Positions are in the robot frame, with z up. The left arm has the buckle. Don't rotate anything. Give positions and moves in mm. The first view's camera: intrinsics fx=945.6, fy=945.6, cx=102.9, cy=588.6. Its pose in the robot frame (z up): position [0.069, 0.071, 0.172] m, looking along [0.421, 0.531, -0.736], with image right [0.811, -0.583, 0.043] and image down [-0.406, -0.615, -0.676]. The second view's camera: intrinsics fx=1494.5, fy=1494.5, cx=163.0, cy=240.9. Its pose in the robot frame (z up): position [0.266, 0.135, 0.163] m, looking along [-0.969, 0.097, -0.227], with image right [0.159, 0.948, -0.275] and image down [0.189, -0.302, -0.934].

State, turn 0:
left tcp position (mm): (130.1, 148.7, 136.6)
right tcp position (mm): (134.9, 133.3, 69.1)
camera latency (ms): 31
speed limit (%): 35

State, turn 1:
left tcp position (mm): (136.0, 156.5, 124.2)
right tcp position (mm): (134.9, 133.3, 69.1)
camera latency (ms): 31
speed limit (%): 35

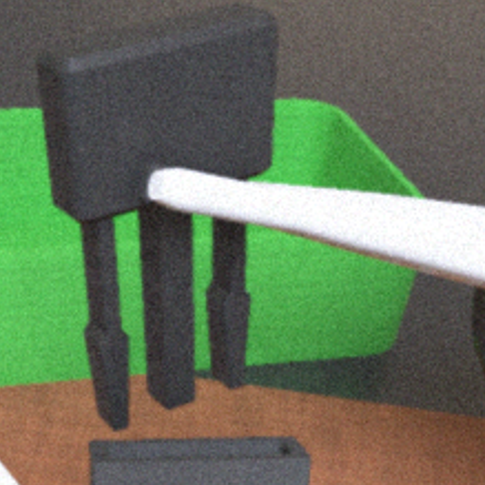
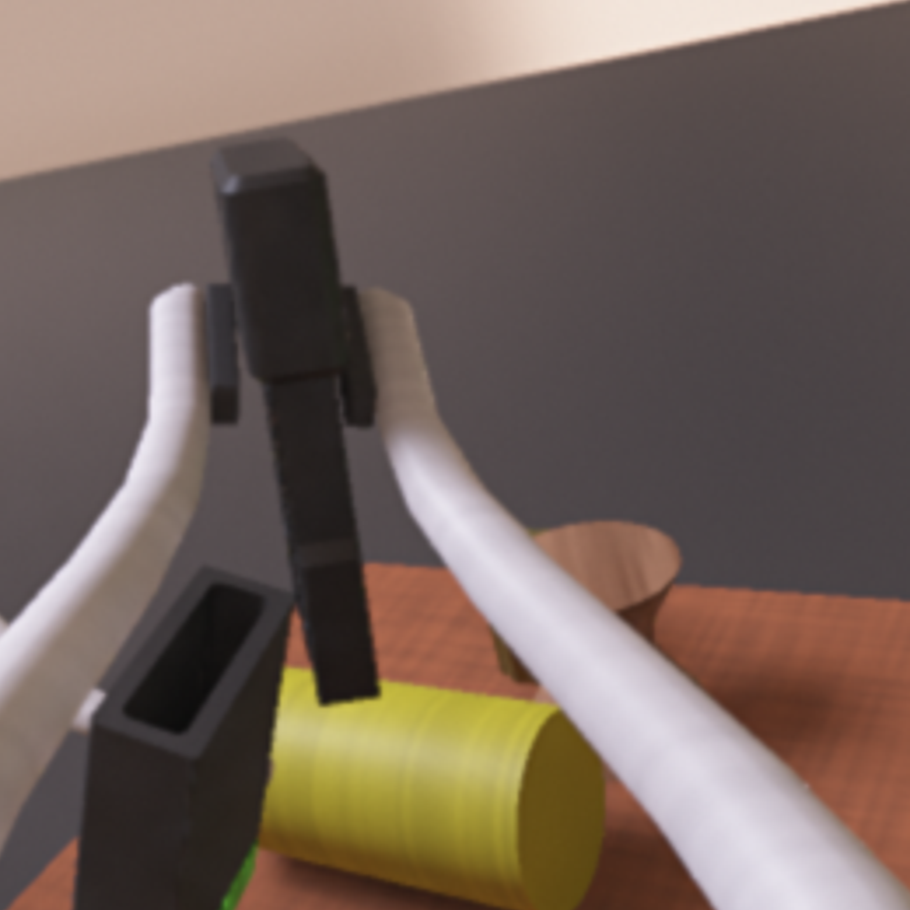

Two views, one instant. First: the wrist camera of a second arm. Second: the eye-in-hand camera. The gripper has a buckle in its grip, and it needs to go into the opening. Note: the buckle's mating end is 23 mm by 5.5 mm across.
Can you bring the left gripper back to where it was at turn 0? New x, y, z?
(130.1, 148.7, 136.6)
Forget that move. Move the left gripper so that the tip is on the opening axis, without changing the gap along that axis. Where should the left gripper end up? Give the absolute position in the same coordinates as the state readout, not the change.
(131.5, 146.0, 129.0)
